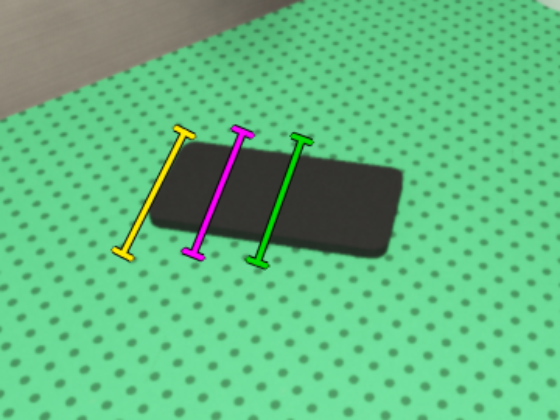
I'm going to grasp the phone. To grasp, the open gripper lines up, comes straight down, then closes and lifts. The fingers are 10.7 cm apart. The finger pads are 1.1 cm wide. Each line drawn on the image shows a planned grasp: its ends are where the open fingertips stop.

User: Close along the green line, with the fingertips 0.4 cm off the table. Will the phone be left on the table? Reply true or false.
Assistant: false
